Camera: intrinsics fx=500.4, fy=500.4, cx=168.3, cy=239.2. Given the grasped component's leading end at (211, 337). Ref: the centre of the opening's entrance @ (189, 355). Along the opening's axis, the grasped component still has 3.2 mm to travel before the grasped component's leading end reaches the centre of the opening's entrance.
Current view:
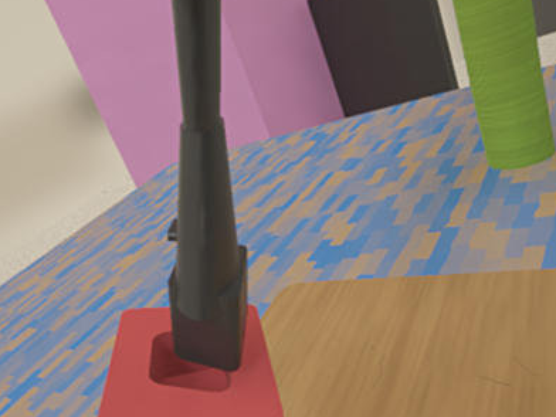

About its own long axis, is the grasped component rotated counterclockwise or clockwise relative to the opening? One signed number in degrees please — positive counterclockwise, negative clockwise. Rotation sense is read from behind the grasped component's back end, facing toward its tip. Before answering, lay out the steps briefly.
Across its tip, its midline runs from (180, 335) to (243, 339)
Matched to the opening, that would run from (180, 339) to (243, 336)
So it's rolled about 10° clockwise
Answer: -10

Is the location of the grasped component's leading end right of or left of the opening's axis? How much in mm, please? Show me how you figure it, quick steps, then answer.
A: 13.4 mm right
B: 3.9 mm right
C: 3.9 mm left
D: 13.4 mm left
Tip at (211, 337), opening at (189, 355)
Gap along the axis ≈ 3.2 mm
Pushed straight in, it lands at (212, 353)
Its miss has a component of 23.1 px right
Scale that way ≈ 5.93 px/mm
Offset = 23.1 / 5.93 = 3.9 mm
Answer: B

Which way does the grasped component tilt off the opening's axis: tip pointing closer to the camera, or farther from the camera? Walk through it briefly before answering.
If it were straight, the grasped component would be seen about 56° from end-on
It's seen about 54° from end-on
Its back end leans 56 - 54 = 2° closer to the camera, so its tip points farther from the camera
Answer: farther

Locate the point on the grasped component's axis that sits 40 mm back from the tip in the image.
(200, 90)

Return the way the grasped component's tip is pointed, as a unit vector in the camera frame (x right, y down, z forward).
[0.07, 0.90, 0.42]

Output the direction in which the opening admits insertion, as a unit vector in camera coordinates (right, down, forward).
[0.06, 0.92, 0.38]

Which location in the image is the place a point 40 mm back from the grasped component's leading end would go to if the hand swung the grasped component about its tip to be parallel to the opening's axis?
(202, 88)
